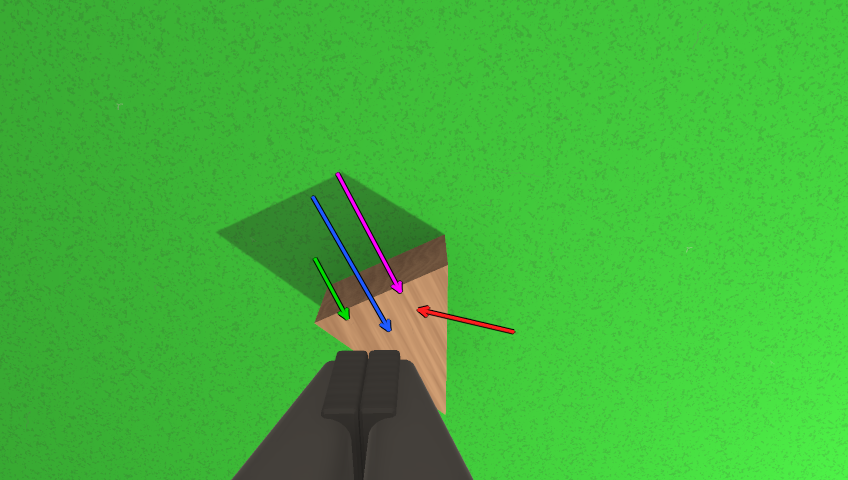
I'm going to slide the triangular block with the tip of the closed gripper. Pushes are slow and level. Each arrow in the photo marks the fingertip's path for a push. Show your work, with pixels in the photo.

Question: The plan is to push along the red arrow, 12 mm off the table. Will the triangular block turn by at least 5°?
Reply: Center of mass: (404, 316)
Path: (513, 331) to (419, 309)
Looking along the push, its line passes 2 mm right of the center of mass.
That leaves almost no lever to turn it.
Answer: No
